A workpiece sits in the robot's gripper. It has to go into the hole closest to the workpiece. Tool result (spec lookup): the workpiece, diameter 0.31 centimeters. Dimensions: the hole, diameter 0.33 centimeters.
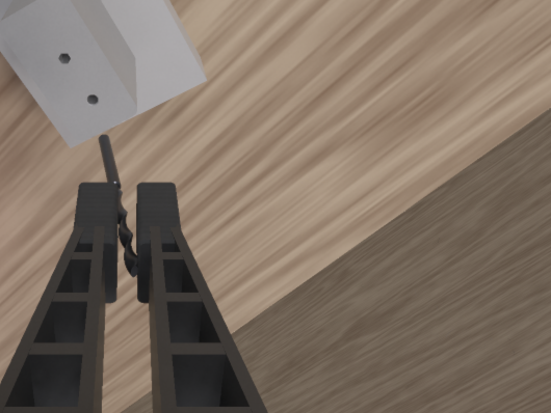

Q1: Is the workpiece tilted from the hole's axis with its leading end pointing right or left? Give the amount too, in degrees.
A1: left, 8°
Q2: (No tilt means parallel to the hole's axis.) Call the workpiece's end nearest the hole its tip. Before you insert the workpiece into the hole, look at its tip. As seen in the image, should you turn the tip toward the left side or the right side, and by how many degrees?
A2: The right side, 8 degrees
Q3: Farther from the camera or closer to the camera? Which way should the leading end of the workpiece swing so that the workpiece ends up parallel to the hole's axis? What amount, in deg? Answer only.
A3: closer, 1°
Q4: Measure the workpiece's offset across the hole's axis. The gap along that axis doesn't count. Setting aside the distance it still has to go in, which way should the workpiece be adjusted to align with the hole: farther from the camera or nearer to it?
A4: Nearer
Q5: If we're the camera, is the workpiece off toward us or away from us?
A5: away from us
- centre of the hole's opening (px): (92, 100)
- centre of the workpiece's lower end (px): (103, 138)
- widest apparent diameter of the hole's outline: 11 px
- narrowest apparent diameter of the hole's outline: 10 px
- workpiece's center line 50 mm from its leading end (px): (132, 263)
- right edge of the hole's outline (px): (97, 100)
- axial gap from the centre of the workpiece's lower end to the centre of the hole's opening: 18.0 mm
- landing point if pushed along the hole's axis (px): (105, 108)
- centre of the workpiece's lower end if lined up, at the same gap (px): (88, 129)
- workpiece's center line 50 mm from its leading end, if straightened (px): (94, 266)
